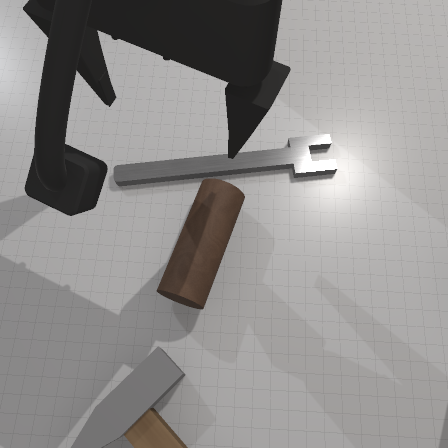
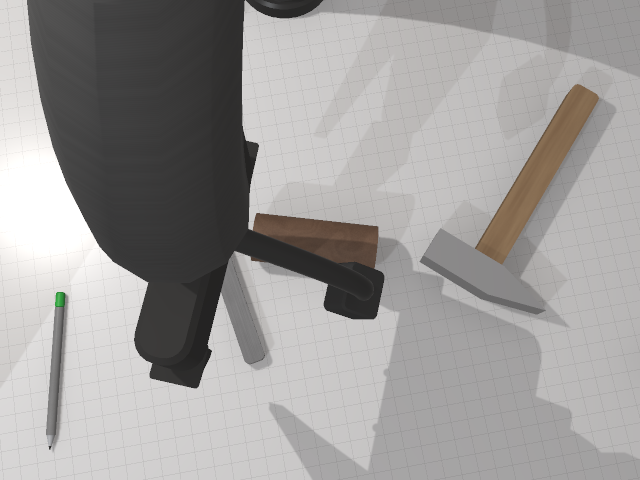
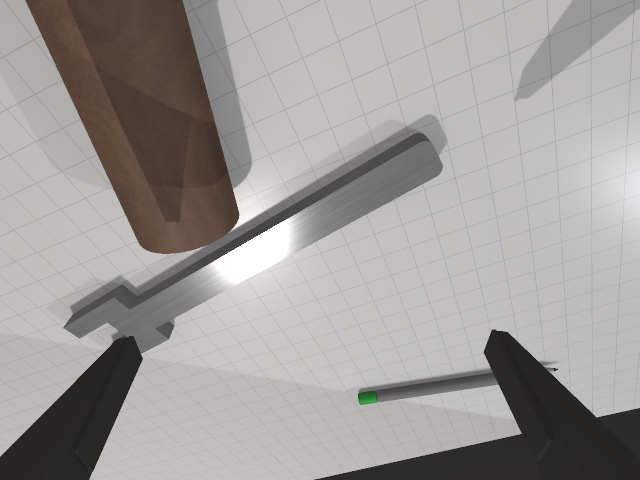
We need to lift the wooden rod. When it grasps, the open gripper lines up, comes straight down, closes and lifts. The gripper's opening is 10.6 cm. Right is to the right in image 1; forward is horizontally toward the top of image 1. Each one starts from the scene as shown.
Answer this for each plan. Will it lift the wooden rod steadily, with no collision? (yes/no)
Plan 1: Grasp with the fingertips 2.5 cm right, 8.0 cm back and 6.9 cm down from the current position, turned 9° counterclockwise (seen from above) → yes
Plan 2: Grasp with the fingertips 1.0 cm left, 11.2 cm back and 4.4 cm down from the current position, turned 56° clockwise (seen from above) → no
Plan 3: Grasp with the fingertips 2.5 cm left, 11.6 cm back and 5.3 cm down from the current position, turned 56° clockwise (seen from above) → no
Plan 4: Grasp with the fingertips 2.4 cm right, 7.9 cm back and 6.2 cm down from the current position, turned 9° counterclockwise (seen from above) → yes
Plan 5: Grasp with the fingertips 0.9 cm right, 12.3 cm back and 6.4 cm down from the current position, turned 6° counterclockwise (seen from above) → yes
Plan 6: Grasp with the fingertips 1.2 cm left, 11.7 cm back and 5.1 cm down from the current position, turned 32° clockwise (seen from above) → no
